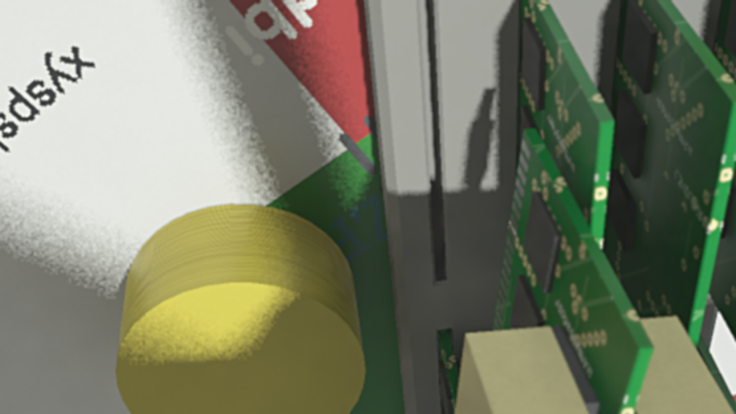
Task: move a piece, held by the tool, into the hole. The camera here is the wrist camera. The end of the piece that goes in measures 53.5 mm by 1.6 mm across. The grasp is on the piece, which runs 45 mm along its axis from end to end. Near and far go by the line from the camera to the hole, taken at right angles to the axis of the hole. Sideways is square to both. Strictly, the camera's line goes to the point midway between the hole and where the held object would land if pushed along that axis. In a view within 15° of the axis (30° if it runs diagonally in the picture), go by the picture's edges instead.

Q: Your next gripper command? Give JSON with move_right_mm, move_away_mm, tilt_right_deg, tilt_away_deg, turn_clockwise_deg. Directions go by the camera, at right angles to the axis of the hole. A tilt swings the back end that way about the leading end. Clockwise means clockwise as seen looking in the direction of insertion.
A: {"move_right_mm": -4.8, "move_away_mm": -13.5, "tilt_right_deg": -3, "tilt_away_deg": 0, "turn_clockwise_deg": -7}
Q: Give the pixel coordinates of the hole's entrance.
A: [435, 156]
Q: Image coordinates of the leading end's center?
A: [504, 281]
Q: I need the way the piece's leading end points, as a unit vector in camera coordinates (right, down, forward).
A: [-0.09, -0.68, 0.73]
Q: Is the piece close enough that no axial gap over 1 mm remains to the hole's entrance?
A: no
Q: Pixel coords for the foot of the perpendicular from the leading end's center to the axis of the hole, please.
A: [454, 225]
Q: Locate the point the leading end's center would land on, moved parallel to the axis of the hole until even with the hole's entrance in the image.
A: [482, 210]
